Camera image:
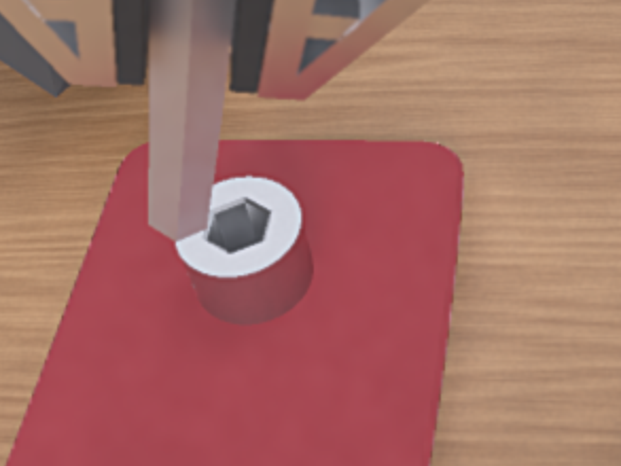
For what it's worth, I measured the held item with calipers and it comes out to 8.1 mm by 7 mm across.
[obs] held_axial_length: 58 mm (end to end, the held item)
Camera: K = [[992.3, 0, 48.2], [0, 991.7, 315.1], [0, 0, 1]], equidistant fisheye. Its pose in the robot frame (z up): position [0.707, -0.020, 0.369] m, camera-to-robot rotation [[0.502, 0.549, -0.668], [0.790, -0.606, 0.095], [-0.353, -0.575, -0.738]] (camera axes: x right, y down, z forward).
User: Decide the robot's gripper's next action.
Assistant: Swing the held item's back end 11.9° to the left and 20.1° further from the camera, pivoting on its tip. Turn it 9.0° clockwise, as seen from its back end. Move the held item 6.4 mm to the right and 4.9 mm further from the camera. Then slide it straight in.
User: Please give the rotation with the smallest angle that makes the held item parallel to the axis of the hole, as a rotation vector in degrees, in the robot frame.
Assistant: [3, -23, 0]
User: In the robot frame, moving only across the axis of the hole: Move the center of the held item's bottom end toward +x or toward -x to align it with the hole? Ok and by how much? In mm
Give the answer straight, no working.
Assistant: 1.9 mm -x
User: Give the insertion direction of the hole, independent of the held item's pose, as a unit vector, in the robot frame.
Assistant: [0.00, 0.00, -1.00]
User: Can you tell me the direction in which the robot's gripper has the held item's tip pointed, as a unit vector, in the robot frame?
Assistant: [-0.39, -0.05, -0.92]
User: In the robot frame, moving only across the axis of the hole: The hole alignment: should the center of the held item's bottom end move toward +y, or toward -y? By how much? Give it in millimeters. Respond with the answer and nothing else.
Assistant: 7.8 mm +y
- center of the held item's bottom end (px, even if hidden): (178,213)
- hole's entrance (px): (237,224)
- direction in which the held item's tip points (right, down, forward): [0.09, 0.35, 0.93]
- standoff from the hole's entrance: 10.8 mm
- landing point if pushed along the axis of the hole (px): (200,268)
